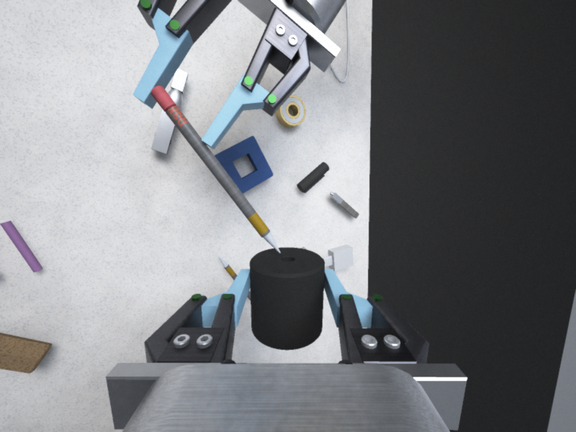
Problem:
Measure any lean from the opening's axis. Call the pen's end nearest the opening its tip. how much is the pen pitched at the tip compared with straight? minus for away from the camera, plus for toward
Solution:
-10.4°
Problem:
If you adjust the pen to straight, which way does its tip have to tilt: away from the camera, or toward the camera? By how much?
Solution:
Toward the camera, 10.4 degrees
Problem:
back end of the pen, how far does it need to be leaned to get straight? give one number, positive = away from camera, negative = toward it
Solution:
+10.4°
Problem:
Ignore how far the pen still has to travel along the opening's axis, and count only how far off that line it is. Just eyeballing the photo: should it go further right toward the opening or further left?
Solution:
It should go further right.
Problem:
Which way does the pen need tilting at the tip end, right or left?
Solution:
Left
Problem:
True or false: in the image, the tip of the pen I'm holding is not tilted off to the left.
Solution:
True
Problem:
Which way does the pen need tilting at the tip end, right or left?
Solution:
Left
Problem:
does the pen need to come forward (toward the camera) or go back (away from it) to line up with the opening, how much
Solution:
forward, 9.7 mm
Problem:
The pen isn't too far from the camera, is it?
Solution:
Yes, it is.
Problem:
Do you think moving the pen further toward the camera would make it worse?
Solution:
No
